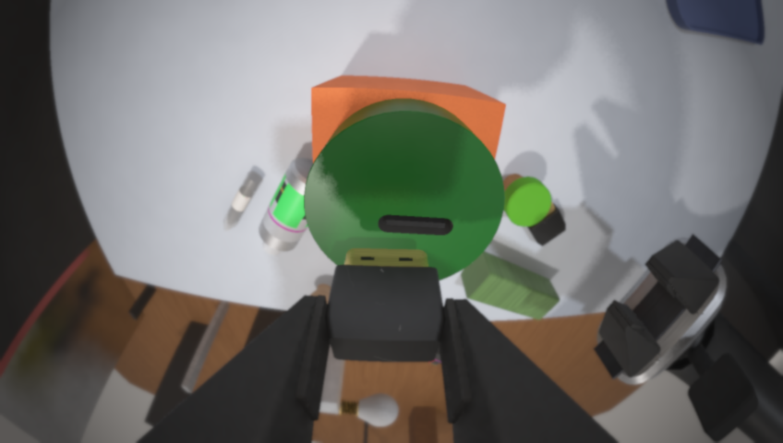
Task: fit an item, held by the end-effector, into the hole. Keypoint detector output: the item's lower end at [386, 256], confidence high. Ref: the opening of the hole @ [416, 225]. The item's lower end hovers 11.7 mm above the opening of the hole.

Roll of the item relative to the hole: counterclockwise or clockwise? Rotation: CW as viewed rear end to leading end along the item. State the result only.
Counterclockwise

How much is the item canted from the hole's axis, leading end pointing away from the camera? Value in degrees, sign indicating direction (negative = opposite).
-1

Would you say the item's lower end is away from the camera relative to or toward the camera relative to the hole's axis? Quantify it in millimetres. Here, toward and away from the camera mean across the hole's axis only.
Away, 3 mm
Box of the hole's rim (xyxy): [378, 214, 453, 235]
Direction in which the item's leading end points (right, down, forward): [0.00, -0.56, 0.83]
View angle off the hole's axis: 34°
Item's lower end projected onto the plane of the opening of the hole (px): [387, 234]
